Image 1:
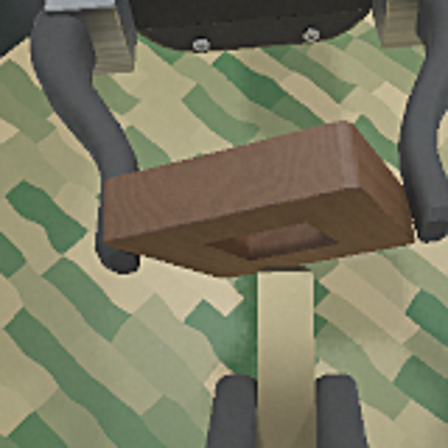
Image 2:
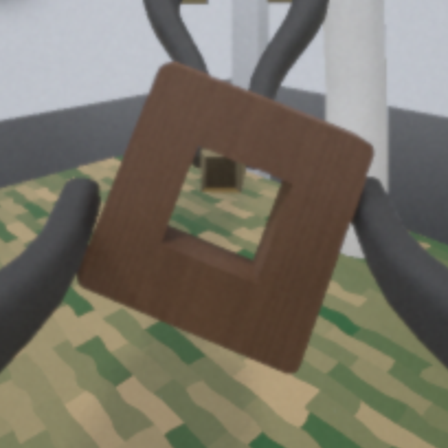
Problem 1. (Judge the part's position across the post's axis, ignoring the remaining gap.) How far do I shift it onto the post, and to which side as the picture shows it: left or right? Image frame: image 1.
2 mm to the right

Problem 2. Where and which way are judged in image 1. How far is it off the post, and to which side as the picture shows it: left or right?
2 mm to the left

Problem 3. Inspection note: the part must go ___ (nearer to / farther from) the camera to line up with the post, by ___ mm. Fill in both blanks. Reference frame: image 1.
Nearer to, 4 mm

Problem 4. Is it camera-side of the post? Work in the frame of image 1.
No.

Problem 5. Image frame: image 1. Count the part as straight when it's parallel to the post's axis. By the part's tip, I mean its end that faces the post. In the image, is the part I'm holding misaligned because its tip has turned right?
Yes

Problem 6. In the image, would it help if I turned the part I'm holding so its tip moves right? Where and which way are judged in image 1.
No
